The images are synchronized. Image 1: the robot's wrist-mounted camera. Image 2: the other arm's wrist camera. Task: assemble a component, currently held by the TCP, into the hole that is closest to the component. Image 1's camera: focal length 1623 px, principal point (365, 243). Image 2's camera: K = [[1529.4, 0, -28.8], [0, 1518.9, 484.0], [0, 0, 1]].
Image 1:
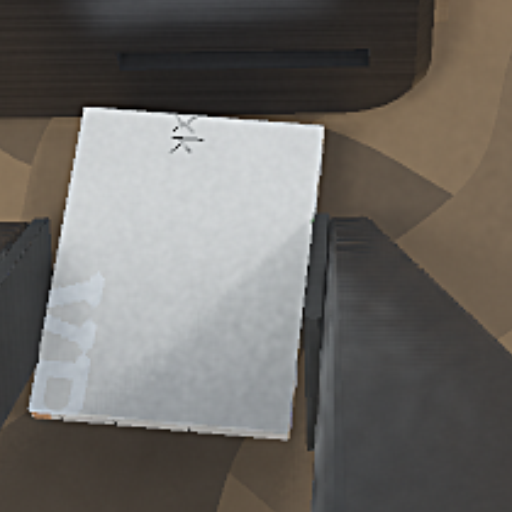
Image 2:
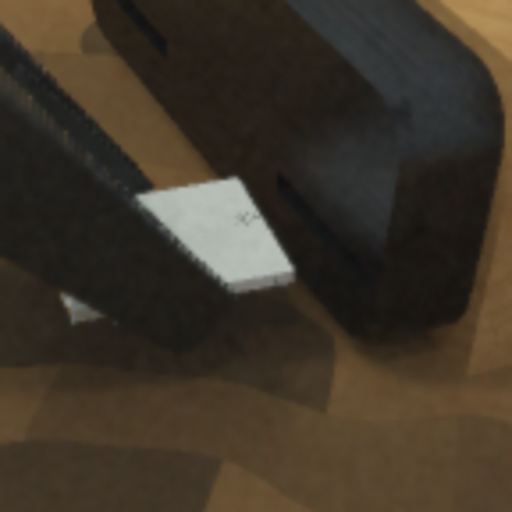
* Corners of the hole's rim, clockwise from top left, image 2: (278, 170), (361, 265), (358, 285), (276, 189)
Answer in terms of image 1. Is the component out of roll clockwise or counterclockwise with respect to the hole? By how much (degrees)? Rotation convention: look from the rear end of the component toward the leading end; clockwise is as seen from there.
0 degrees
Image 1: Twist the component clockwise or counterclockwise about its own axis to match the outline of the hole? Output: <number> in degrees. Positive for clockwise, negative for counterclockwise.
0
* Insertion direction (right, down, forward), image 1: [-0.02, -0.91, 0.41]
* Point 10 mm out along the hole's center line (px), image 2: (253, 241)
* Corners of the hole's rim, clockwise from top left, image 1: (115, 52), (368, 49), (368, 66), (120, 70)
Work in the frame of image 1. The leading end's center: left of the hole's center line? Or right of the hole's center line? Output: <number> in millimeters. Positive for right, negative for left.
-4
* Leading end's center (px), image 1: (205, 120)
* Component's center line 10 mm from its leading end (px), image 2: (199, 239)
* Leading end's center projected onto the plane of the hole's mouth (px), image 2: (304, 218)
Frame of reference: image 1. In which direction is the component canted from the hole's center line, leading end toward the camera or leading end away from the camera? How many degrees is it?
Toward, 1 degree
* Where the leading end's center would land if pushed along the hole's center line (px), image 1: (206, 66)
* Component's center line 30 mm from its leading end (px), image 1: (162, 405)
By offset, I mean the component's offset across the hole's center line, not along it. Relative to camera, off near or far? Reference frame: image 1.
Far
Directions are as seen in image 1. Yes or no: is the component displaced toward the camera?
No
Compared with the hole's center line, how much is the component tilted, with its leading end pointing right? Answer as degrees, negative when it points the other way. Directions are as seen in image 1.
+6
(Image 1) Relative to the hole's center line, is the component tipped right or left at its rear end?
Left
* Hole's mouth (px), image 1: (243, 59)
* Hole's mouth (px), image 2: (317, 225)
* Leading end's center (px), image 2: (265, 228)
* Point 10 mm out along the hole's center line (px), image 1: (241, 147)
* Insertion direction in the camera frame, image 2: [0.95, -0.25, 0.18]
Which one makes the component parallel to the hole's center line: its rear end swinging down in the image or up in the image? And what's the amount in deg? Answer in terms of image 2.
Down, 3 degrees
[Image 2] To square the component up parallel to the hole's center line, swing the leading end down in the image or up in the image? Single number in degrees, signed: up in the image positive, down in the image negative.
+3
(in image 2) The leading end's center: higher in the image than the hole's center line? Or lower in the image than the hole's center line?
Higher
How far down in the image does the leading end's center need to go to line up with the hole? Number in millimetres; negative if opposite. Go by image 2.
+1
